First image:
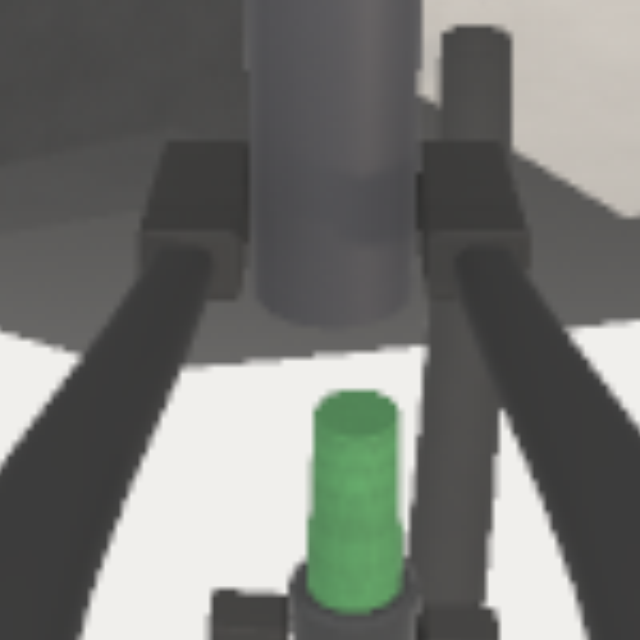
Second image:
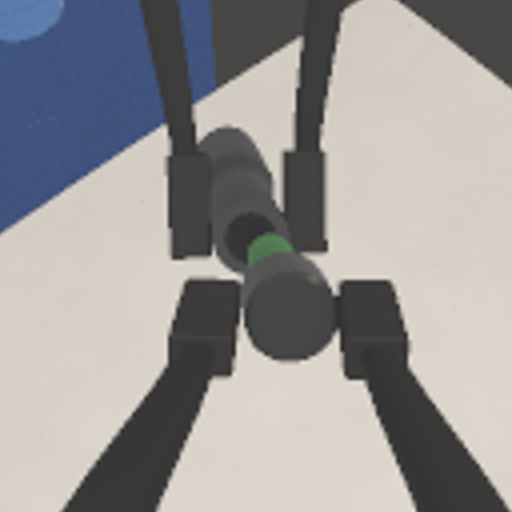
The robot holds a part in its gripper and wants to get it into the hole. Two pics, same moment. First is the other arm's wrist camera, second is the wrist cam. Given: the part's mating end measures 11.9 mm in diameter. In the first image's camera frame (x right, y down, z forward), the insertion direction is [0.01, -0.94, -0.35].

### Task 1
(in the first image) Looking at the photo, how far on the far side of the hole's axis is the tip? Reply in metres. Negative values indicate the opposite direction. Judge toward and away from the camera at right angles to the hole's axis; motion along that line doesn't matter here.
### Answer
0.000

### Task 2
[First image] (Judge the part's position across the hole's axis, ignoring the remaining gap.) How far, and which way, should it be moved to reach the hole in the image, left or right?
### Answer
3 mm left

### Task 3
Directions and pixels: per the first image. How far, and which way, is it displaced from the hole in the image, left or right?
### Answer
3 mm right
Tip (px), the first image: [356, 412]
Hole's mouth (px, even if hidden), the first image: [333, 286]
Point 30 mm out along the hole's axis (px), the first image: [331, 494]
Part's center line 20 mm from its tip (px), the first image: [354, 540]
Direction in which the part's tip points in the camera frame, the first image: [0.01, -0.94, -0.35]
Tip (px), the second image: [270, 256]
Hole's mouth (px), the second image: [250, 238]
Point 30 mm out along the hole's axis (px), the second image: [261, 273]
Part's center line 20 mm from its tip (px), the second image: [279, 282]
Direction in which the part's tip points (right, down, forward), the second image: [-0.14, -0.20, 0.97]
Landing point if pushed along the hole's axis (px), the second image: [263, 237]
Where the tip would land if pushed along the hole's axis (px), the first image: [358, 286]

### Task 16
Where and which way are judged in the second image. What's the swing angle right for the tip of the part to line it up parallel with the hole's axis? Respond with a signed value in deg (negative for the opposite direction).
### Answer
0
